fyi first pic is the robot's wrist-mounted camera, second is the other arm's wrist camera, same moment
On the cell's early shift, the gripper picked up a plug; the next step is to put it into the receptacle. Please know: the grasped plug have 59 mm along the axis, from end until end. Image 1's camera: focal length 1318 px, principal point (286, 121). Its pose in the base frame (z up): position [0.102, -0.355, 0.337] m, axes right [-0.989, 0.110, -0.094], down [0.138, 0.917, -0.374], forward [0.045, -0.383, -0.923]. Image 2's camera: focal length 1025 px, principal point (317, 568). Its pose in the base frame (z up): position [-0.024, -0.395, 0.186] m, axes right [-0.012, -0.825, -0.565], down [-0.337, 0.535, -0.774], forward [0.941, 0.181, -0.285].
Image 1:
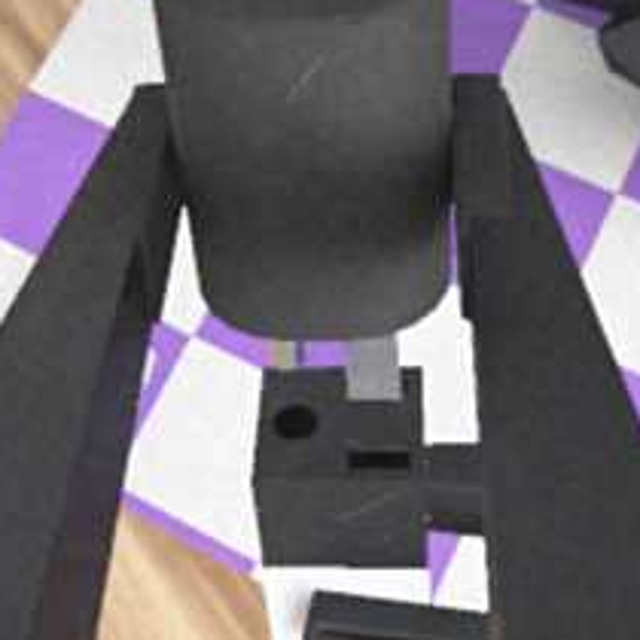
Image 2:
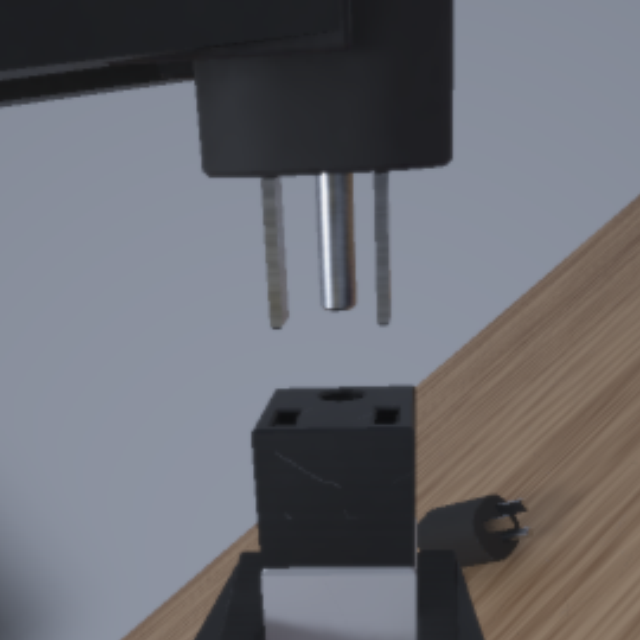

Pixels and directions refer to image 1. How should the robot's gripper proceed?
It's lined up and straight, so push it straight in.
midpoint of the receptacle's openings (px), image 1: (339, 419)
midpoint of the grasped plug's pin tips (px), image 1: (334, 358)
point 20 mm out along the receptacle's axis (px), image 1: (330, 309)
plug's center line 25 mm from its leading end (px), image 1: (321, 206)
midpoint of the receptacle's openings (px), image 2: (338, 405)
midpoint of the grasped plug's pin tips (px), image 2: (335, 316)
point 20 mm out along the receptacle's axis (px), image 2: (332, 245)
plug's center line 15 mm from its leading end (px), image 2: (330, 189)
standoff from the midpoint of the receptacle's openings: 11 mm
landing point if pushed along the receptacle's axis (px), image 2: (338, 405)
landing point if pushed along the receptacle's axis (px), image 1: (339, 419)
